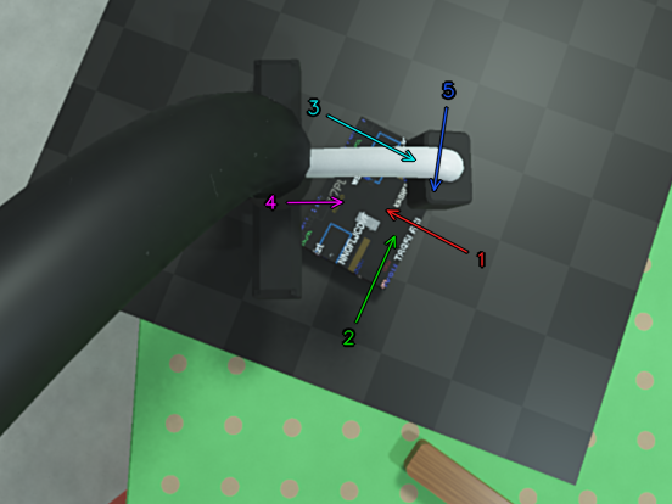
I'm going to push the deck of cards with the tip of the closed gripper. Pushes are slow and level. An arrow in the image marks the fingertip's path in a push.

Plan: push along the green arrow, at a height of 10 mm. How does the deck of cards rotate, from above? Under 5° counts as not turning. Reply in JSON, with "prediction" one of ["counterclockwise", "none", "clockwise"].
{"prediction": "counterclockwise"}
